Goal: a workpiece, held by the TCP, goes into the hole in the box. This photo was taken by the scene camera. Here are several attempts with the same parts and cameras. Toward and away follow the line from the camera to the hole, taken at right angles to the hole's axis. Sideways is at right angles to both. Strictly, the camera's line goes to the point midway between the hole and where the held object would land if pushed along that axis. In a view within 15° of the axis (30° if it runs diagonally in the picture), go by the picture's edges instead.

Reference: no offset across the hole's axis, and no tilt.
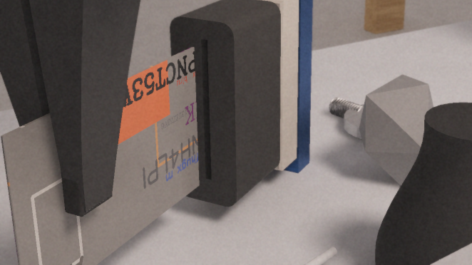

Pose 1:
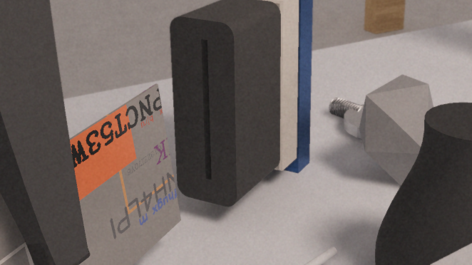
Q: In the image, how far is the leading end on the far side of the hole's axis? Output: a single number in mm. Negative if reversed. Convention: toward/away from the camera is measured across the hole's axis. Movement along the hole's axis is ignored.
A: 4.8

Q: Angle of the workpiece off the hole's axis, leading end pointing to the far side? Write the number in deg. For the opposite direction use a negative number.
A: -5

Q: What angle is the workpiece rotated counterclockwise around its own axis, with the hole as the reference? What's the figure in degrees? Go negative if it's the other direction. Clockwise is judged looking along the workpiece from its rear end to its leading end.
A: 3

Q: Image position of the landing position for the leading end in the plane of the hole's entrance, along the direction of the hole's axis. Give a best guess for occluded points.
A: (206, 130)

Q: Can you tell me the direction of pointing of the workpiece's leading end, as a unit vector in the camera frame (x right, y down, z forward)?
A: [0.44, -0.40, 0.81]

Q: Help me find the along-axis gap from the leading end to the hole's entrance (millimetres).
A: 23.8 mm

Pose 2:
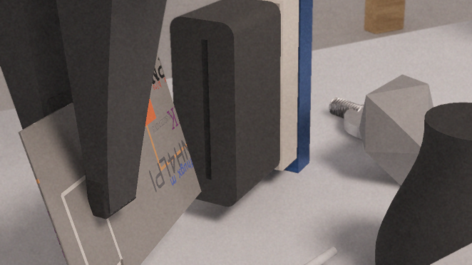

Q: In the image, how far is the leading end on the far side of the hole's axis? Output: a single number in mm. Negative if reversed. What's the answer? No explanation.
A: 7.1

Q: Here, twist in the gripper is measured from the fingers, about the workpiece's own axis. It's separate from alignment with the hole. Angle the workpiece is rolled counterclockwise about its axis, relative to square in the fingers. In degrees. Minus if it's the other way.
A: 18

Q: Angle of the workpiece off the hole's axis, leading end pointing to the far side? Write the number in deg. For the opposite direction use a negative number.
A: 13

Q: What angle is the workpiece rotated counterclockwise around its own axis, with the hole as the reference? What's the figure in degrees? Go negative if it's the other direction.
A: 17

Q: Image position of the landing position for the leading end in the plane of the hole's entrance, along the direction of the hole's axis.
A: (191, 116)

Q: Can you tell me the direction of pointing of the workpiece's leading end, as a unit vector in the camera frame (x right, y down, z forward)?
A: [0.18, -0.27, 0.95]

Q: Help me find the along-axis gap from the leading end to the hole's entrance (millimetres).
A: 8.3 mm

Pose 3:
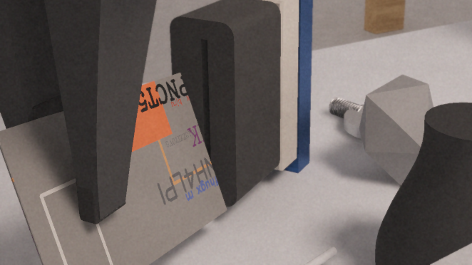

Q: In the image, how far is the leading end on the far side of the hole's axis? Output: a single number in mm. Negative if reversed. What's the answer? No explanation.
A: 6.0

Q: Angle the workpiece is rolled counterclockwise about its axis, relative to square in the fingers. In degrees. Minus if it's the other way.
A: 24

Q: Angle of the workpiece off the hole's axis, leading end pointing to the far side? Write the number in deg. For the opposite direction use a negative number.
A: 4

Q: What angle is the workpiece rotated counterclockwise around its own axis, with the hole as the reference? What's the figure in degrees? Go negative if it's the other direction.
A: 24

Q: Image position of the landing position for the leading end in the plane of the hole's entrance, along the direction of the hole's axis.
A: (208, 138)

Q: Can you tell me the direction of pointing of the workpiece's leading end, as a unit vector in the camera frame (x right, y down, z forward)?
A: [0.39, -0.20, 0.90]

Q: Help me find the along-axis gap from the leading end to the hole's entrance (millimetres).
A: 3.8 mm
